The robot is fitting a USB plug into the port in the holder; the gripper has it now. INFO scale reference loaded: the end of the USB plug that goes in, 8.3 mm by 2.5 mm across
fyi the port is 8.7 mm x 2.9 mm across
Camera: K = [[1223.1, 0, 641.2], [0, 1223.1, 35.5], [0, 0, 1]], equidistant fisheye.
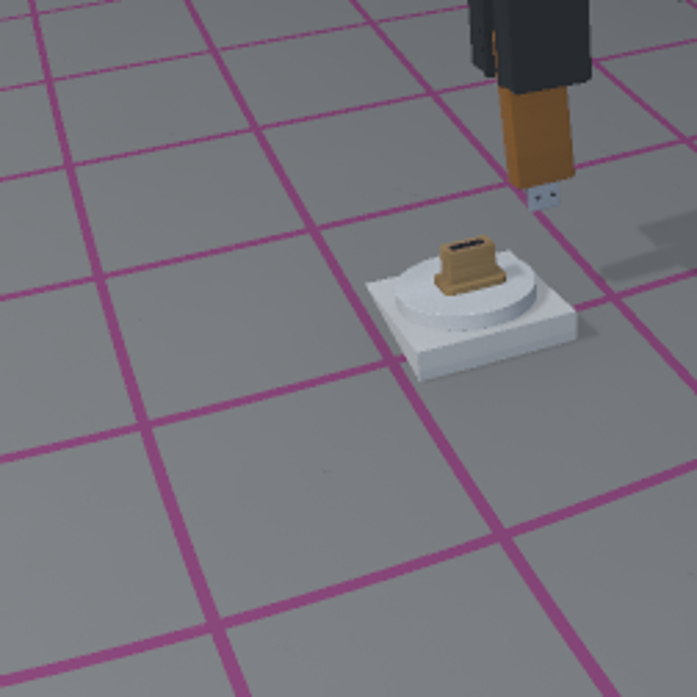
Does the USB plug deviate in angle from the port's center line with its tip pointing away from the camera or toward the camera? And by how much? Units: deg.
Toward, 1.2°
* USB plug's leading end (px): (544, 207)
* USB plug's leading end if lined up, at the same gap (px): (465, 225)
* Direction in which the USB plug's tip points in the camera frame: [0.07, 0.97, 0.25]
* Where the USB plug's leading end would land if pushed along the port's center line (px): (546, 226)
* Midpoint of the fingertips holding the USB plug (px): (530, 75)
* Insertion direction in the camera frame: [0.03, 0.96, 0.26]
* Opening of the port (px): (466, 244)

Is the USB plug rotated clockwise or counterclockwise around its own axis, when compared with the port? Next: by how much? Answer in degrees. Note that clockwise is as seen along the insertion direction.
Can't tell exactly from this view: somewhere between 8.0° clockwise and 29.0° counterclockwise. I'd look again from closer, or from another side.

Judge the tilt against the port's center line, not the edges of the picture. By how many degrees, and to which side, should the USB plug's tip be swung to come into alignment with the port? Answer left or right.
2.1 degrees, left

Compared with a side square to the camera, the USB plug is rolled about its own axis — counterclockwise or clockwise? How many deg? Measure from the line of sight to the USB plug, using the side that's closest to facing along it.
Can't tell exactly from this view: probably between 11.0° counterclockwise and 48.0° counterclockwise. I'd look again from closer, or from another side.

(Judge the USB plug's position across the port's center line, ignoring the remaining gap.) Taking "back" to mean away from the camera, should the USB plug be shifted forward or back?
forward

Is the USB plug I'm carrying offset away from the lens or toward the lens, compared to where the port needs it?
It's offset away from the lens.
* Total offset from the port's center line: 20.3 mm
